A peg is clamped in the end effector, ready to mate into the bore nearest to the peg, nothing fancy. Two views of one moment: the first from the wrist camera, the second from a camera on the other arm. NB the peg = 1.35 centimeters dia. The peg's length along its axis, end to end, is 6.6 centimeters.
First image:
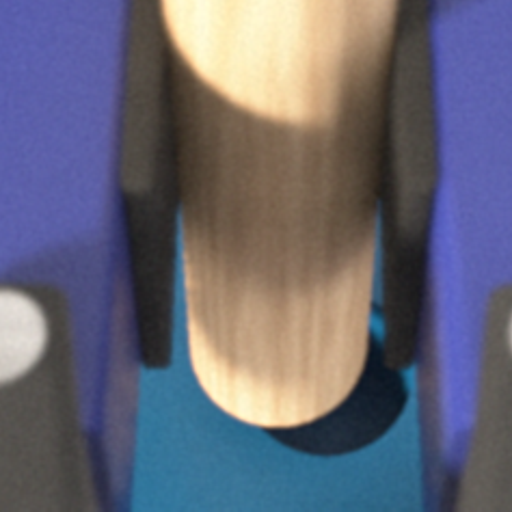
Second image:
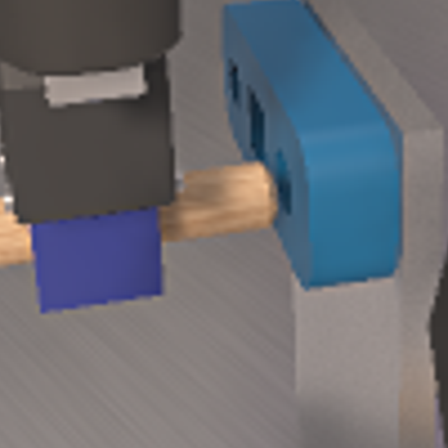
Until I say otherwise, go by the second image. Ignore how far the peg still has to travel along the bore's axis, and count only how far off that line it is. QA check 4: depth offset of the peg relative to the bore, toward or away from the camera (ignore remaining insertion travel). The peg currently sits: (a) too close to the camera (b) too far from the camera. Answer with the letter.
a
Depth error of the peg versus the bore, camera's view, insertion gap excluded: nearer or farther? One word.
nearer
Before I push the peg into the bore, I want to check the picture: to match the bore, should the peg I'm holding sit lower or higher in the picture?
higher
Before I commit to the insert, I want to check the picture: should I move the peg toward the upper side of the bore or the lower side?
Move it toward the upper side in the picture.
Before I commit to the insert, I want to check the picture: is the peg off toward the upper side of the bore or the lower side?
It's off toward the lower side in the picture.
